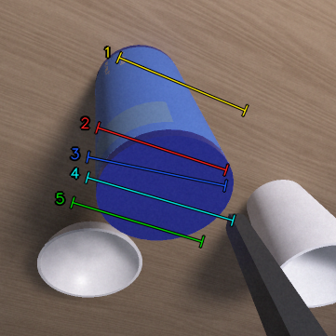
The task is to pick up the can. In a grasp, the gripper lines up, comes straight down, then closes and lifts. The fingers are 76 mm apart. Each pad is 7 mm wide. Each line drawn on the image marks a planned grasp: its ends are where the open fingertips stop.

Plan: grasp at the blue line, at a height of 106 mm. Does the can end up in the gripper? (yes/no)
yes
